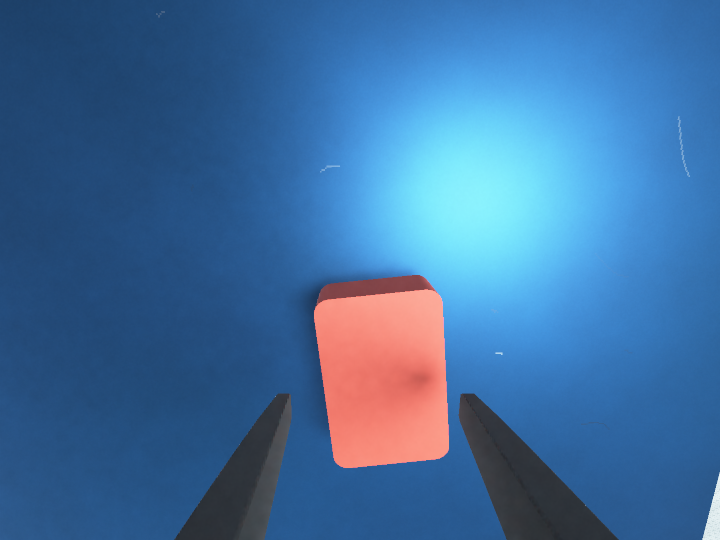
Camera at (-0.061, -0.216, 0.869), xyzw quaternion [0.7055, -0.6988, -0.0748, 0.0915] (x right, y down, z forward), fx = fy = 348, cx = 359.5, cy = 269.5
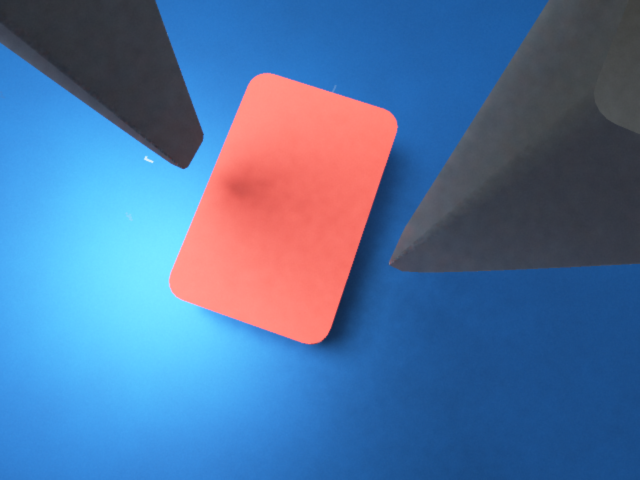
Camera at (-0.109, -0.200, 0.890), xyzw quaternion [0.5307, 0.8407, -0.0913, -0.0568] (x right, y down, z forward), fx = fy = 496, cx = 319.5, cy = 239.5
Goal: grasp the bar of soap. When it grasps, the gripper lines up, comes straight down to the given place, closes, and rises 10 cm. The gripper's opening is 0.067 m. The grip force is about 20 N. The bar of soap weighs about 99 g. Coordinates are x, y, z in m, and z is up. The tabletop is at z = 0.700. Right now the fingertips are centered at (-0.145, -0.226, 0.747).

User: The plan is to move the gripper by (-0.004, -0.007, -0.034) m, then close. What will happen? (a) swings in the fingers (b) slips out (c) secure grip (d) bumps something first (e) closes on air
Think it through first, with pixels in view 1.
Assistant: Open fingertips: (317, 370) and (452, 370)
Their height above the table: 0.013 m
Way in: clear.
The fingers overlap it by 0.013 m from their tips.
Width at the pads: 0.057 m
Once gripped, the pads press on it about 5° from head-on.
Weight: about 99 g
Center of mass: (382, 370), 0.001 m horizontally from the middle of where it's gripped
The pads can hold that.
Answer: c

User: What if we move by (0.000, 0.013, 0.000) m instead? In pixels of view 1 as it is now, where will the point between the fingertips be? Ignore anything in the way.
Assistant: (342, 405)
